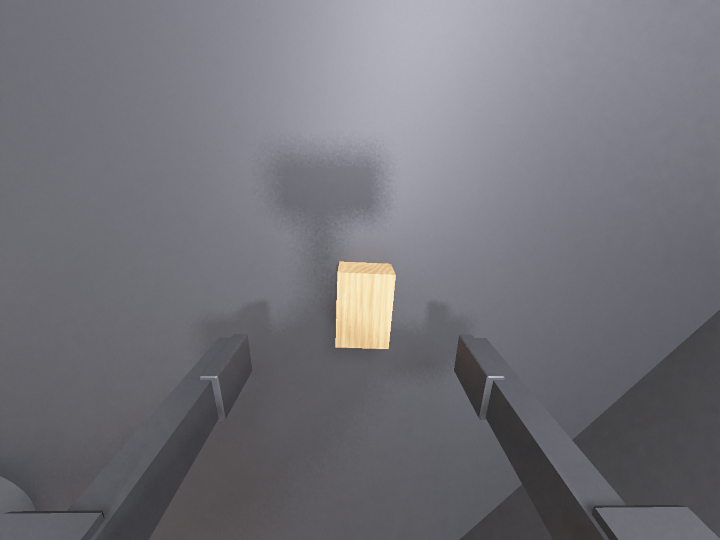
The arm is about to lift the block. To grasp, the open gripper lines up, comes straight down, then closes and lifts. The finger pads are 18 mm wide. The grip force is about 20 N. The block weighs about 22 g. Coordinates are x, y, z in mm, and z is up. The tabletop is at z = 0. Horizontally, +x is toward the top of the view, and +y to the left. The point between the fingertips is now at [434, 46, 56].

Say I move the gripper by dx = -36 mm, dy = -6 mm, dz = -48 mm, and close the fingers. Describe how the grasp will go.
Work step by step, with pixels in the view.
Open fingertips: [291, 355] and [433, 355]
Their height above the table: 8 mm
Way in: clear.
Between the pads: nothing. They close 6 mm to the side of it.
Answer: The fingers miss it, and close on air.

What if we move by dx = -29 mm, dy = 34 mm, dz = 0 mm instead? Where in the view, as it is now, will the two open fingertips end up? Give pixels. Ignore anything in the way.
[190, 402] and [384, 402]

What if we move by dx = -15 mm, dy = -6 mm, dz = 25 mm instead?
[246, 421] and [487, 420]
